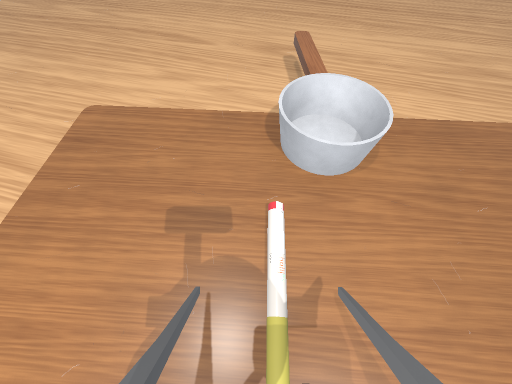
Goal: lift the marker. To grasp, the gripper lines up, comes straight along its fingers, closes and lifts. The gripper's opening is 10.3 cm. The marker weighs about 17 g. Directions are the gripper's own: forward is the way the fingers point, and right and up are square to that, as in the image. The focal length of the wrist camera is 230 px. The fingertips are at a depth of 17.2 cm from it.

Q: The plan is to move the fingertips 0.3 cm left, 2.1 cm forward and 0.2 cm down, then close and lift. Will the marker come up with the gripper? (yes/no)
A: yes

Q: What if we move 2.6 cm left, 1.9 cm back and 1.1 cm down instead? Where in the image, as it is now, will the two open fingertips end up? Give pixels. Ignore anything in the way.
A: [153, 319] and [307, 319]

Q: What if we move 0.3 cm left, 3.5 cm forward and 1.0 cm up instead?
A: [206, 260] and [321, 261]

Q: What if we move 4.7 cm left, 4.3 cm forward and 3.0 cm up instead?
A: [160, 235] and [271, 236]
